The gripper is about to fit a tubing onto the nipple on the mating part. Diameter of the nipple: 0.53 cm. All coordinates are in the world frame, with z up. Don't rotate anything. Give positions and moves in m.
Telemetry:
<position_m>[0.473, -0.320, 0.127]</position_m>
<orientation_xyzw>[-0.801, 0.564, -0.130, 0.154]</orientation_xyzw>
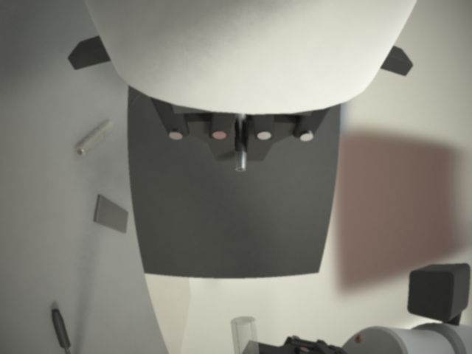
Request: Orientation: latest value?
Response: [-0.801, 0.564, -0.130, 0.154]

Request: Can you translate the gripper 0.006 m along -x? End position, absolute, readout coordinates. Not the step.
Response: [0.467, -0.320, 0.127]
